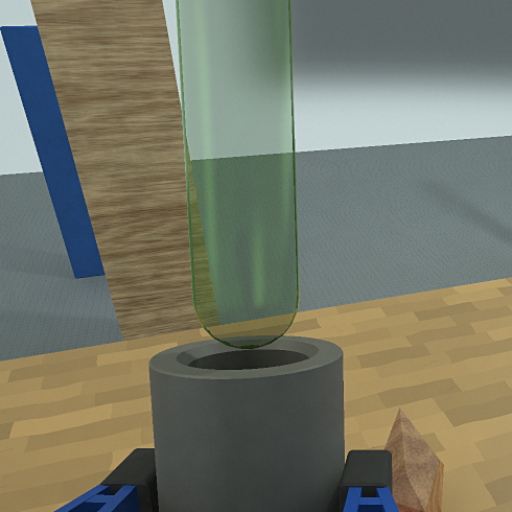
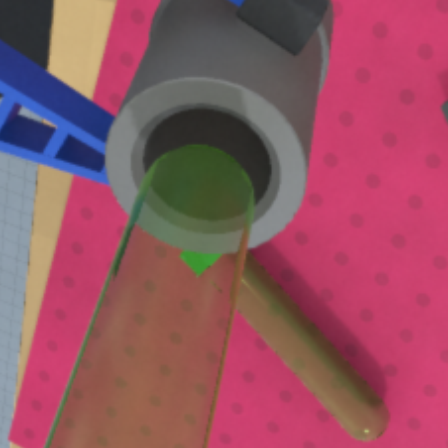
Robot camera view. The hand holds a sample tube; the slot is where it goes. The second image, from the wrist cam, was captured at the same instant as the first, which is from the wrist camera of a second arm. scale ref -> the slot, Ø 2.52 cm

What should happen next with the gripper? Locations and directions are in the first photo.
It's lined up and straight, so guide it straight in.
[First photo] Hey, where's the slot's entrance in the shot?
(249, 352)
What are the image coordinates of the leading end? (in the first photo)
(249, 347)
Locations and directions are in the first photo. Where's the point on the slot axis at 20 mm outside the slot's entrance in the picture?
(245, 258)
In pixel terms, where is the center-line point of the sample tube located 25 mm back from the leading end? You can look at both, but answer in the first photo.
(244, 228)
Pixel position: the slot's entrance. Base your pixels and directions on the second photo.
(205, 171)
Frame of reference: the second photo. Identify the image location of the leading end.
(205, 174)
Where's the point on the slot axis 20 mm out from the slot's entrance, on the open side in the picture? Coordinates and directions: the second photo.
(190, 227)
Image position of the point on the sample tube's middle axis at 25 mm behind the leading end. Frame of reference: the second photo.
(184, 246)
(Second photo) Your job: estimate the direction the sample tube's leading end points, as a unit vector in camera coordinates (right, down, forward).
[0.02, -0.58, 0.81]
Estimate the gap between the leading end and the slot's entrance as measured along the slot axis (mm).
1.2
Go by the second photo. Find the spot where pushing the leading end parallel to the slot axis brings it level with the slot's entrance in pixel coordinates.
(205, 171)
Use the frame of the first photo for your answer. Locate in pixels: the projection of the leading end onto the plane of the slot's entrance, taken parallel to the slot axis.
(249, 352)
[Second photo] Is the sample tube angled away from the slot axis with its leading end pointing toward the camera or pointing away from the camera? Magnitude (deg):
0°
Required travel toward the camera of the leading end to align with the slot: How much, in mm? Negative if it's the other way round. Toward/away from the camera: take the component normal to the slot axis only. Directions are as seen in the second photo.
0.0
